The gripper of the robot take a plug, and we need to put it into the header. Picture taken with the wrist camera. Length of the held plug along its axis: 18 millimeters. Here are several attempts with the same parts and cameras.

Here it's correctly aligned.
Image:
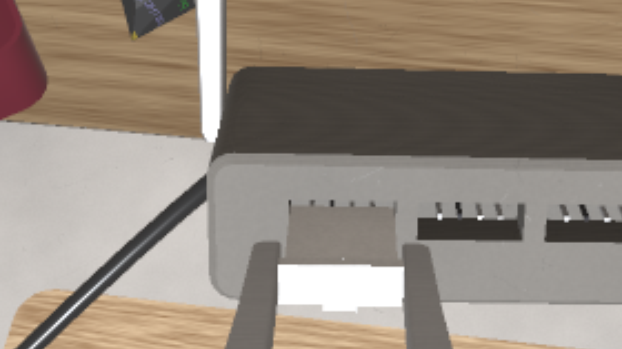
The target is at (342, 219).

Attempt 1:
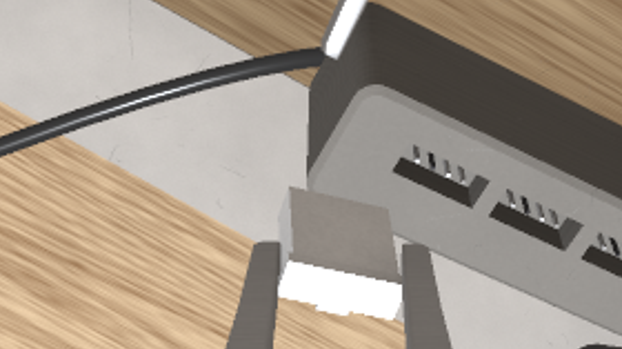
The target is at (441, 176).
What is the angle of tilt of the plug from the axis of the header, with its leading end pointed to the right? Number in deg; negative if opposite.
-3
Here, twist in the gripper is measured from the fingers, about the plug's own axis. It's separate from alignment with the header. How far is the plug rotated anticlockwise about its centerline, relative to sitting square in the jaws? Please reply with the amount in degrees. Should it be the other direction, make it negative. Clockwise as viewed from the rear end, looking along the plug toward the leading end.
-17
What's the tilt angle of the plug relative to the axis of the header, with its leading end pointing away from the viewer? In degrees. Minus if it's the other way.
-5
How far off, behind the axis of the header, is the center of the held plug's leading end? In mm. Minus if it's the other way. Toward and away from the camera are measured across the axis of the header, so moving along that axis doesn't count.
-11.1

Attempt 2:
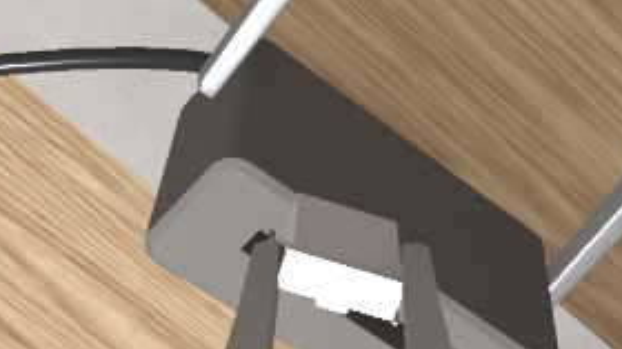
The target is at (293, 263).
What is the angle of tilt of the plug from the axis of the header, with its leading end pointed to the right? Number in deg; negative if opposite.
-1
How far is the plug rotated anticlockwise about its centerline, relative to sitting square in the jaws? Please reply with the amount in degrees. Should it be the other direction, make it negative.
-18
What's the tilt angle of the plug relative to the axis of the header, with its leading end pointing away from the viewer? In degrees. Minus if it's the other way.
10
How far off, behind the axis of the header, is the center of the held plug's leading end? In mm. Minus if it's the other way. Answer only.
-10.9

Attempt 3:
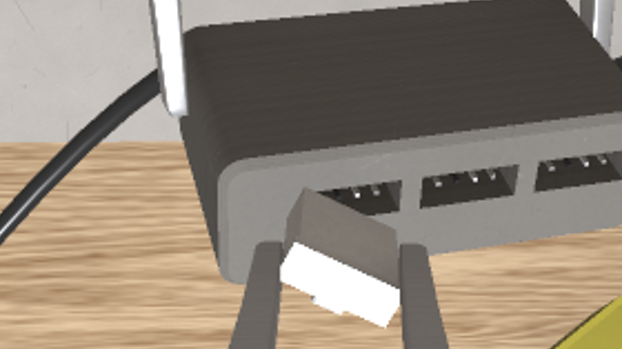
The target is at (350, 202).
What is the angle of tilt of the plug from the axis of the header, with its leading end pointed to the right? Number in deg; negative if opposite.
10
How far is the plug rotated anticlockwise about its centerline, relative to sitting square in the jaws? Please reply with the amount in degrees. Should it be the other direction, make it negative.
-27
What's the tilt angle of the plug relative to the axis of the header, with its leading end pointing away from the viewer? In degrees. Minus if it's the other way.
18
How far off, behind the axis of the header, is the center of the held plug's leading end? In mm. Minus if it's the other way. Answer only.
-1.4
